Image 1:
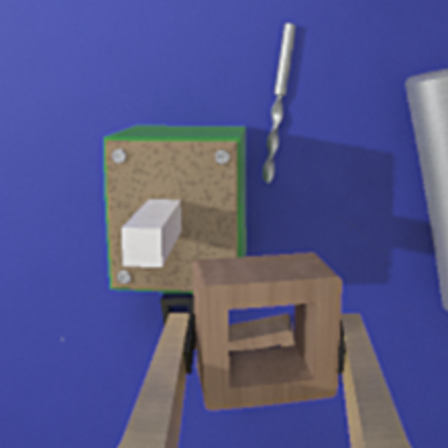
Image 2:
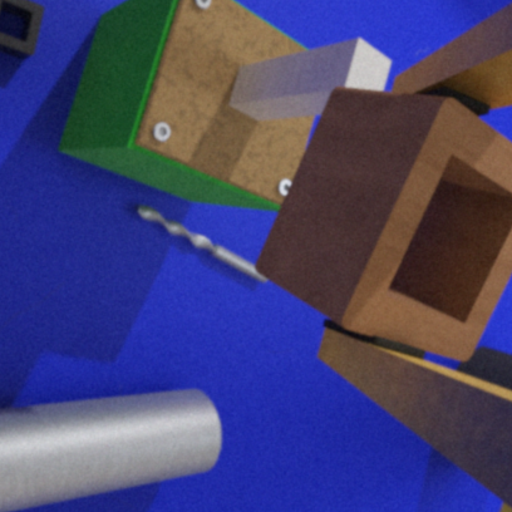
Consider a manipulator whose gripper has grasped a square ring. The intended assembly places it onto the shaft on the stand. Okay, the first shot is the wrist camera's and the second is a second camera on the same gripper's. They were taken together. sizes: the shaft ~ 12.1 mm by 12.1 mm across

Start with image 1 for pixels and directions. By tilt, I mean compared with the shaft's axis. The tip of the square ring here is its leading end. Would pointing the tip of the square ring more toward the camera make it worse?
No
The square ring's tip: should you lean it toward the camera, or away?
toward
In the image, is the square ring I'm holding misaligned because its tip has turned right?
No
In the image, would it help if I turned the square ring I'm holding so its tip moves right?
Yes
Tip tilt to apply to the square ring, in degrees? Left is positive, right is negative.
-11°
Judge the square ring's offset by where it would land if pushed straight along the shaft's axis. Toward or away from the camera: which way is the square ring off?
Away from the camera
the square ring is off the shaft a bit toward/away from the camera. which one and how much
away, 1.1 mm
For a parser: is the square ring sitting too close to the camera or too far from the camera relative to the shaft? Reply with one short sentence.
It is too far from the camera.
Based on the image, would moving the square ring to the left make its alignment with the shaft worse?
No
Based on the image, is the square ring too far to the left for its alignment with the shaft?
No
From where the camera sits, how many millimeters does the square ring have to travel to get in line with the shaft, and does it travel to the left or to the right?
37.8 mm, to the left
